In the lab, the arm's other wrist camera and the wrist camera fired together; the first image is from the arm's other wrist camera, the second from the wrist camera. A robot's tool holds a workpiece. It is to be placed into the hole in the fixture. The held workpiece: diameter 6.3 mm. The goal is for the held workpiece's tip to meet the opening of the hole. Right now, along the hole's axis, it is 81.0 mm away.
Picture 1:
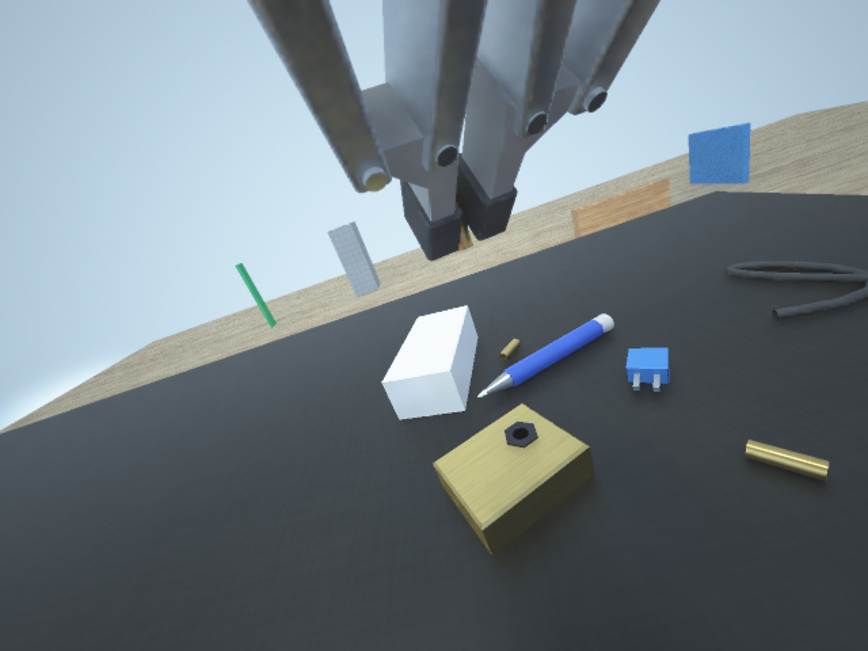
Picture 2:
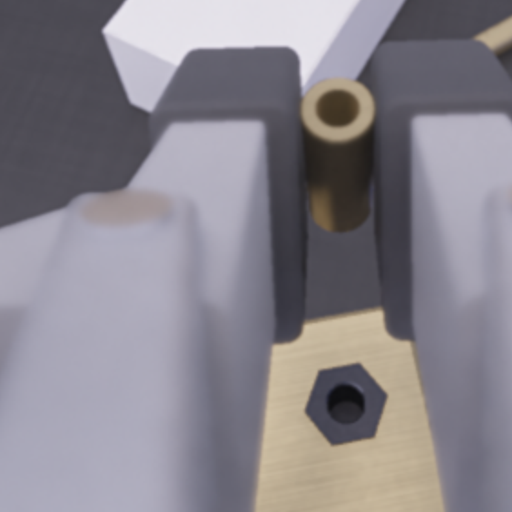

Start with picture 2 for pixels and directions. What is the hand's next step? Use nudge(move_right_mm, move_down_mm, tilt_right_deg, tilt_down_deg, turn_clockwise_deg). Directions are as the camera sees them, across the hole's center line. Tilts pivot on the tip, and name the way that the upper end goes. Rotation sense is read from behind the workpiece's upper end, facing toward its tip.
nudge(0.0, 0.0, 0, 0, 0)
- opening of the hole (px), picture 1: (520, 433)
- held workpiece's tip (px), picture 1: (464, 247)
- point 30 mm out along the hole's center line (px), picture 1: (502, 374)
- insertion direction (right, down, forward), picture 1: [0.32, 0.87, 0.37]
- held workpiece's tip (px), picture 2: (340, 203)
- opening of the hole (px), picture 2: (346, 402)
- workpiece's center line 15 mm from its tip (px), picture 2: (338, 128)
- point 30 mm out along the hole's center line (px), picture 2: (344, 352)
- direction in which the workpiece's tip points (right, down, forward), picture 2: [0.03, 0.52, 0.85]
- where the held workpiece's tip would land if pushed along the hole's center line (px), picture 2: (346, 402)
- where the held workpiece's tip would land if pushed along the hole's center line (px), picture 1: (520, 433)
